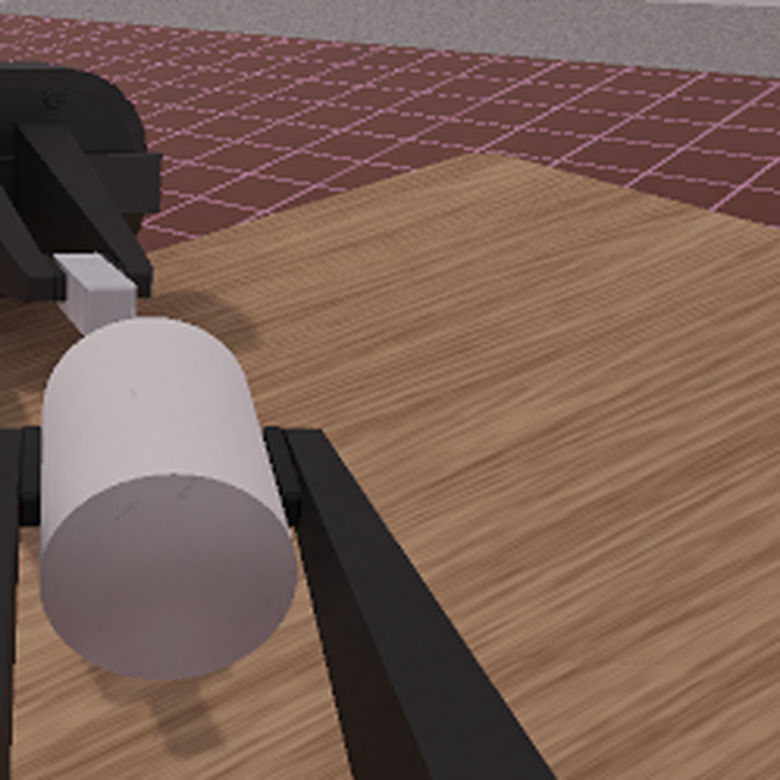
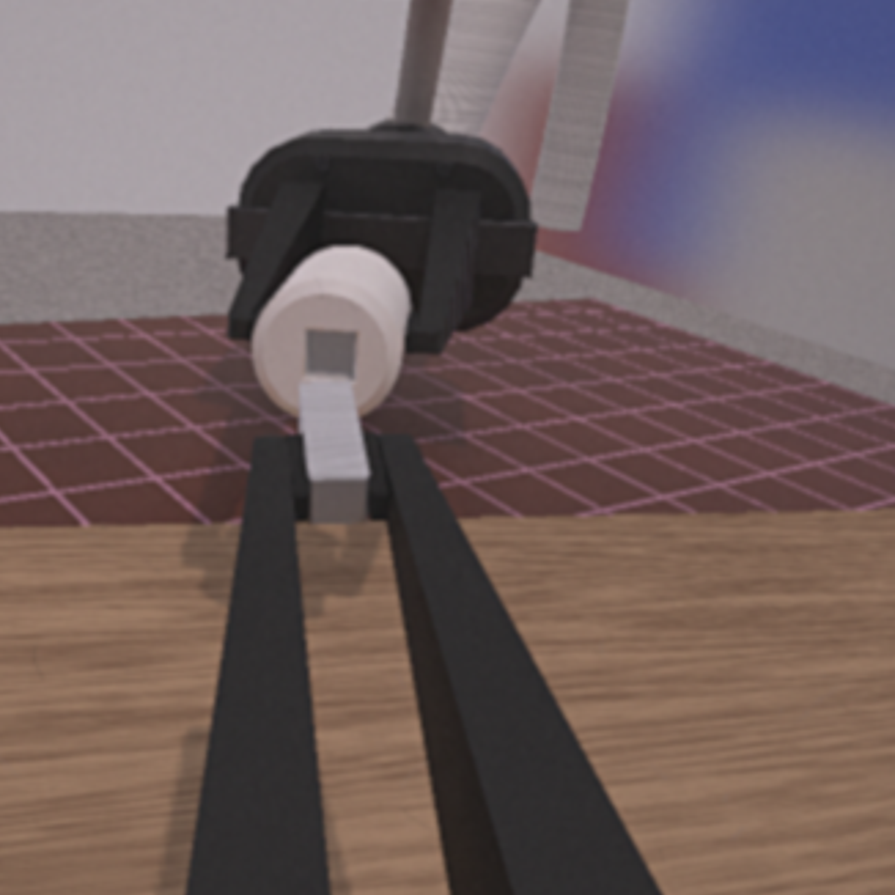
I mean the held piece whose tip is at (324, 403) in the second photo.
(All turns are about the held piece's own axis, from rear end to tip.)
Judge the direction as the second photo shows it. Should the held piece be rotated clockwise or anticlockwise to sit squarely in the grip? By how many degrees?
0°
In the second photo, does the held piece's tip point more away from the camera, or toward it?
Away
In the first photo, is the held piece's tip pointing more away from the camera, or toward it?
Toward
